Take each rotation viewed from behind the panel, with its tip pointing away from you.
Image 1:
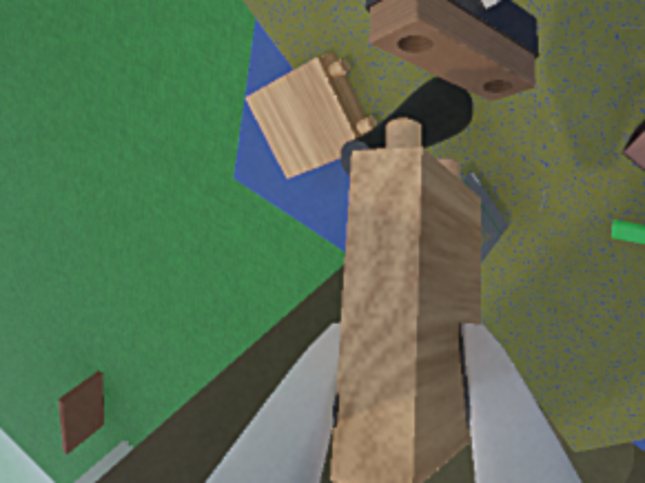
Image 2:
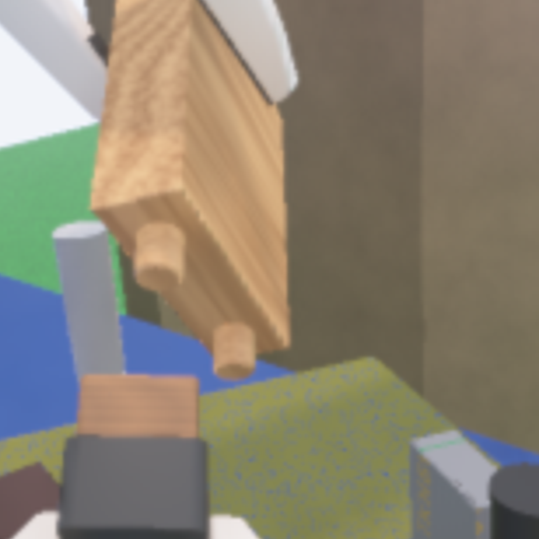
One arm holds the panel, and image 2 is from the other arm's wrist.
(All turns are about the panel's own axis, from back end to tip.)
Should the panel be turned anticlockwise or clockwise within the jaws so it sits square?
clockwise
